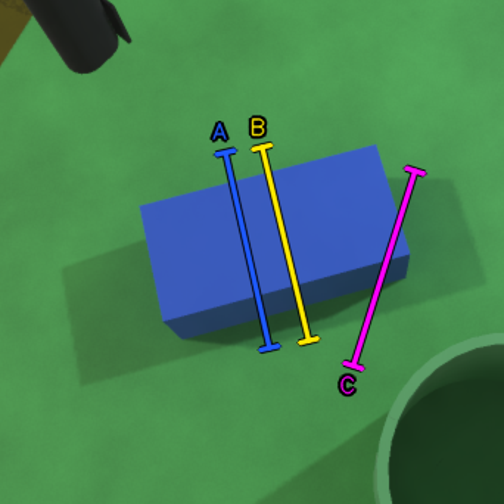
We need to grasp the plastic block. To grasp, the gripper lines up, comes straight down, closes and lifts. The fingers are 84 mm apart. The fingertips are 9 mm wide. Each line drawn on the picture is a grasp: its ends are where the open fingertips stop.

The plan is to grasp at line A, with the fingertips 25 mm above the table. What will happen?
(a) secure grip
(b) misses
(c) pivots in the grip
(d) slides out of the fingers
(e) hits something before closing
a
